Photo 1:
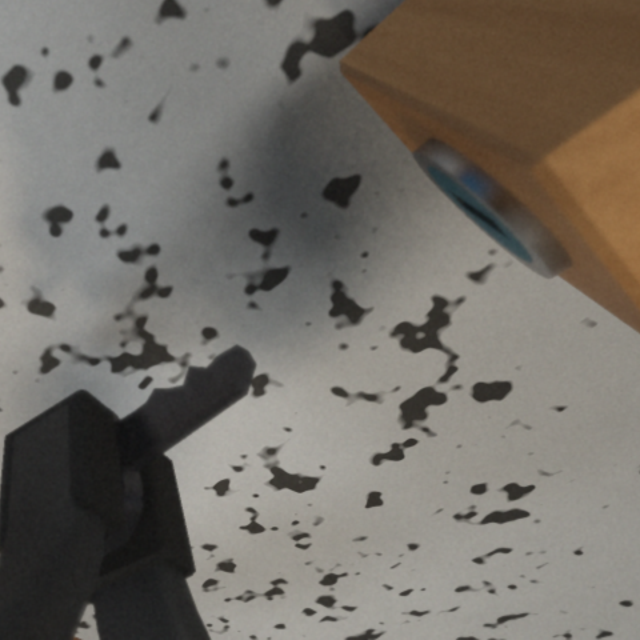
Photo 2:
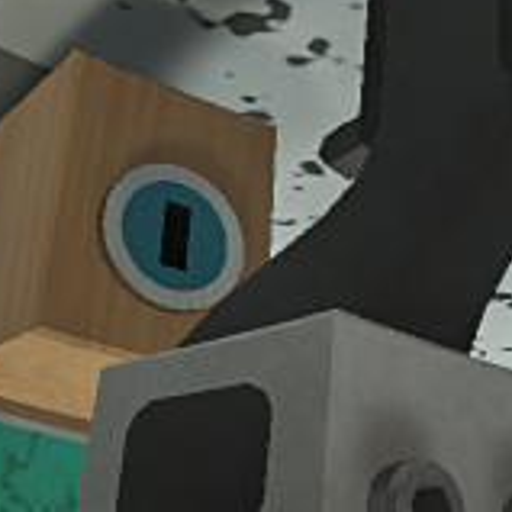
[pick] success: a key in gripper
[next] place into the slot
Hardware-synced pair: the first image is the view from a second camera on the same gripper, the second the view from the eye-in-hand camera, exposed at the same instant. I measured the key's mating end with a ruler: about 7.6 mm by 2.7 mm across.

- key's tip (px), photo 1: (246, 354)
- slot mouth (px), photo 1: (477, 212)
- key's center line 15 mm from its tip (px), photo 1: (161, 417)
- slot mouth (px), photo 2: (175, 235)
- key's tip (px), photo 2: (331, 153)
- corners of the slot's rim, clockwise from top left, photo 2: (165, 199), (191, 208), (185, 272), (158, 264)
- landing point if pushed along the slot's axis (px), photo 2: (190, 234)
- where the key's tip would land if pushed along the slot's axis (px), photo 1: (463, 198)
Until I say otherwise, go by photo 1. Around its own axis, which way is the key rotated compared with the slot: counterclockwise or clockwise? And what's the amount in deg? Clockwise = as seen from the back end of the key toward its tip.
18° clockwise
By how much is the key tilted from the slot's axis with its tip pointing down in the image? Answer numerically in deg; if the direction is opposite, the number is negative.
-1
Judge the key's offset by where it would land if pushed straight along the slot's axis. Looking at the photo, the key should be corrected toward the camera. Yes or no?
No
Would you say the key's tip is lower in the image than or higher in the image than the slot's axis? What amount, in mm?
2 mm higher
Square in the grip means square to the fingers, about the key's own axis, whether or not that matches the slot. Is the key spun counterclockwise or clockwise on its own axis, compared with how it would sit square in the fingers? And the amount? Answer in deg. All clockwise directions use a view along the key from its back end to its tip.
14° clockwise
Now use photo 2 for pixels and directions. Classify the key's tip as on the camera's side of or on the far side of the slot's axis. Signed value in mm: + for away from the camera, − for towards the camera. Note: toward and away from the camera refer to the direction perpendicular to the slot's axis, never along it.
2
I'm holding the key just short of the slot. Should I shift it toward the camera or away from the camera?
I should shift it toward the camera.
